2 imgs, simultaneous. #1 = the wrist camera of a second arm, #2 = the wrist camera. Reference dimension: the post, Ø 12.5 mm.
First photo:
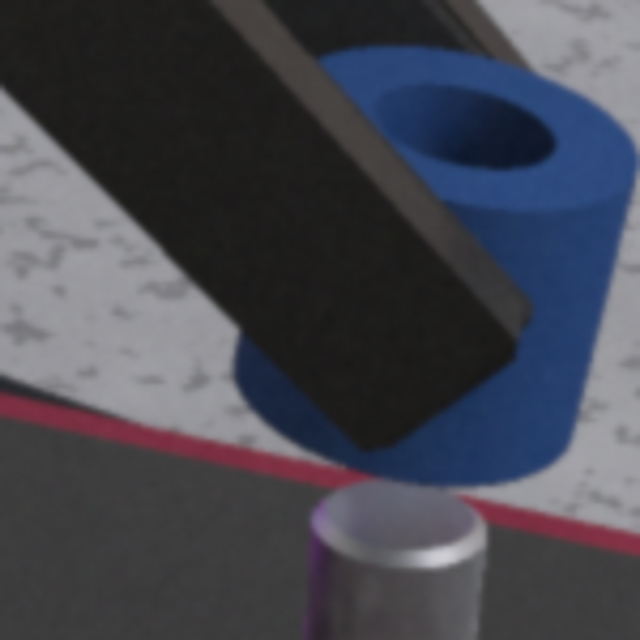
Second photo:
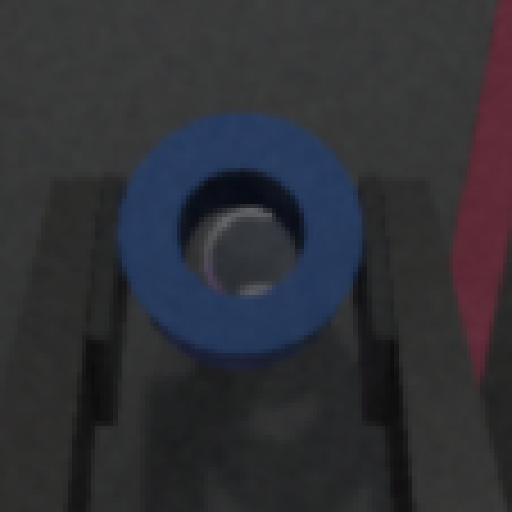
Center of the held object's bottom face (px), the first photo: (402, 399)
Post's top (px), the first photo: (400, 514)
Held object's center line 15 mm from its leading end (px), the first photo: (445, 212)
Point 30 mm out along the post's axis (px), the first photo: (437, 128)
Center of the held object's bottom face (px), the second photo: (240, 262)
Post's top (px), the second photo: (254, 258)
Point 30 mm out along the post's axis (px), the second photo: (253, 249)
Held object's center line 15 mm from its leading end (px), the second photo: (240, 242)
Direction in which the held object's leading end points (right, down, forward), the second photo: [0.00, 0.14, 0.99]
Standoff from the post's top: 0.0083 m
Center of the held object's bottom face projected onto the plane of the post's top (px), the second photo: (241, 264)
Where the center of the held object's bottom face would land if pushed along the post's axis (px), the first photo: (392, 503)
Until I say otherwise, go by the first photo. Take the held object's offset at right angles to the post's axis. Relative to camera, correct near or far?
Near
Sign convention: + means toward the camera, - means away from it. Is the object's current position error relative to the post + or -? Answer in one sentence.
The error is -.
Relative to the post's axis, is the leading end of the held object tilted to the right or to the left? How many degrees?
7° left
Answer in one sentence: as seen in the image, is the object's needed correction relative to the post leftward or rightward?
Its needed correction is rightward.
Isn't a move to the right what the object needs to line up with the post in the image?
Yes
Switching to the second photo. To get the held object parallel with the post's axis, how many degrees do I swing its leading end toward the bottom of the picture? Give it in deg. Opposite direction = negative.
-7
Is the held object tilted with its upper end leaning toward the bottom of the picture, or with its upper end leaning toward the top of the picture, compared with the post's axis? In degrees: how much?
7° up
